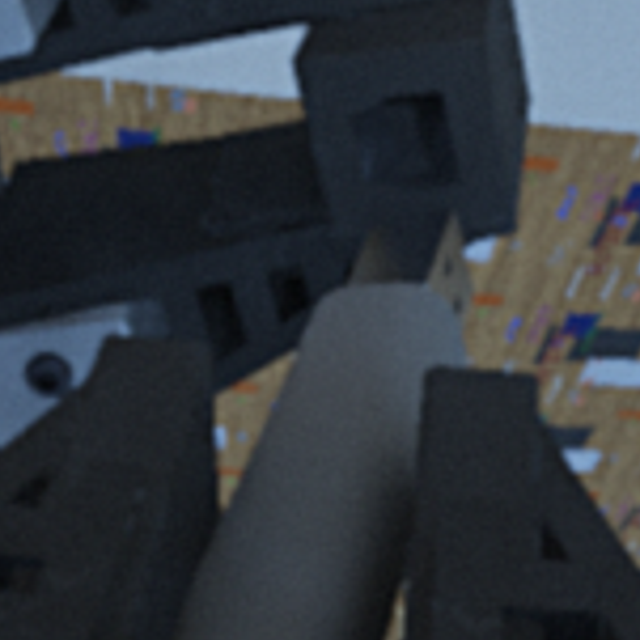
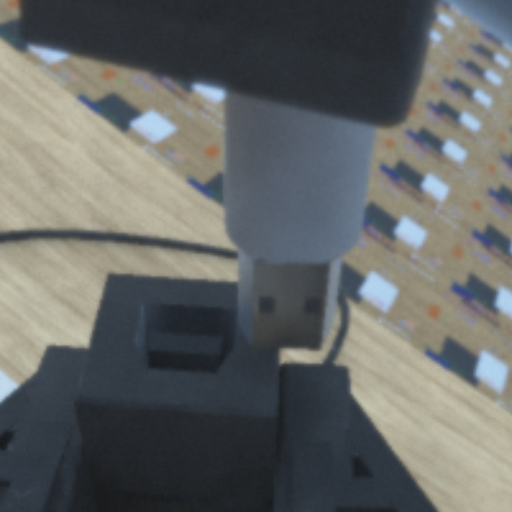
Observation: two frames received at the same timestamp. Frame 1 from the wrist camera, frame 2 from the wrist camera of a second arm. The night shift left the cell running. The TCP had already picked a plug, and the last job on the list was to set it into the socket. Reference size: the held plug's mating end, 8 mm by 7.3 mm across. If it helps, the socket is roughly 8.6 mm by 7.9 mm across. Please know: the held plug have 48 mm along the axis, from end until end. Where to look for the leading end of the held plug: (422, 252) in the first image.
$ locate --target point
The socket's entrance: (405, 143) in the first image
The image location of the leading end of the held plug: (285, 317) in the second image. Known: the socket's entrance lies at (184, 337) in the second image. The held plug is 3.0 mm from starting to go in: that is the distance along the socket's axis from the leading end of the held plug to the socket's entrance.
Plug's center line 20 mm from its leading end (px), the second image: (298, 127)
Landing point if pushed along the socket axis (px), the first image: (426, 233)
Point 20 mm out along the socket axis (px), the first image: (369, 275)
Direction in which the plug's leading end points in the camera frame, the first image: [0.12, -0.40, 0.91]
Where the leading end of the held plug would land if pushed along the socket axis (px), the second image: (284, 342)

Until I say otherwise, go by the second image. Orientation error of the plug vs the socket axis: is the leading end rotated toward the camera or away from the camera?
Away

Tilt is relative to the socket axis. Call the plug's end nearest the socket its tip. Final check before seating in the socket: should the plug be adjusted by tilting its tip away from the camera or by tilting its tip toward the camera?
It should be adjusted by tilting its tip 5° toward the camera.
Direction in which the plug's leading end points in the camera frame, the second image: [-0.08, 0.78, 0.62]
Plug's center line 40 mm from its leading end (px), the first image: (295, 599)

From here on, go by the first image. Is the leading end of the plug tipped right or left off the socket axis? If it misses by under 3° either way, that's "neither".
Right

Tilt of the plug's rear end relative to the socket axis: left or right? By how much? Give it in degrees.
Left, 4°
